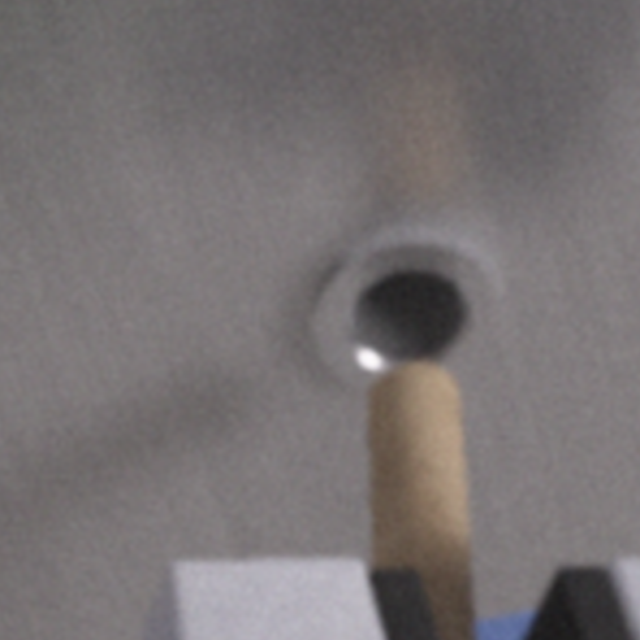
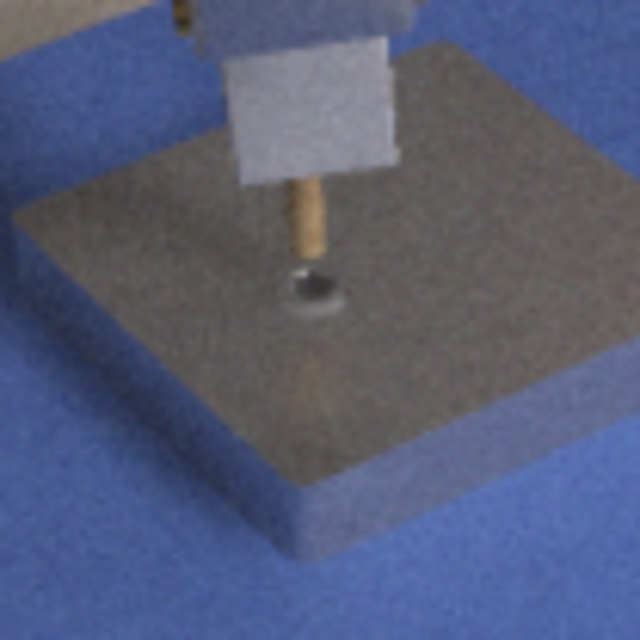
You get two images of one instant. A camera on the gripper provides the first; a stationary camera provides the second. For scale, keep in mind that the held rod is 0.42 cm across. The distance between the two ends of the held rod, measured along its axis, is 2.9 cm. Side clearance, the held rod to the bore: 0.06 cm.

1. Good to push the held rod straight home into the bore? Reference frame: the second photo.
Yes. It's lined up and straight, so push it straight in.
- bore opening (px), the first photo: (406, 321)
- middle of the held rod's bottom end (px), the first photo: (412, 398)
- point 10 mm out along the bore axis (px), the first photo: (409, 449)
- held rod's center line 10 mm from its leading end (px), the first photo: (420, 541)
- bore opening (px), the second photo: (311, 283)
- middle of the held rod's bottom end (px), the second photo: (306, 247)
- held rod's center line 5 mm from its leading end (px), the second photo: (304, 213)
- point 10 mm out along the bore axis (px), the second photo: (310, 213)
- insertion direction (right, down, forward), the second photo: [0.04, 0.71, 0.70]
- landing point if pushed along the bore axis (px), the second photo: (307, 285)
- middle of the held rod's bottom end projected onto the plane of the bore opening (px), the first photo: (411, 330)
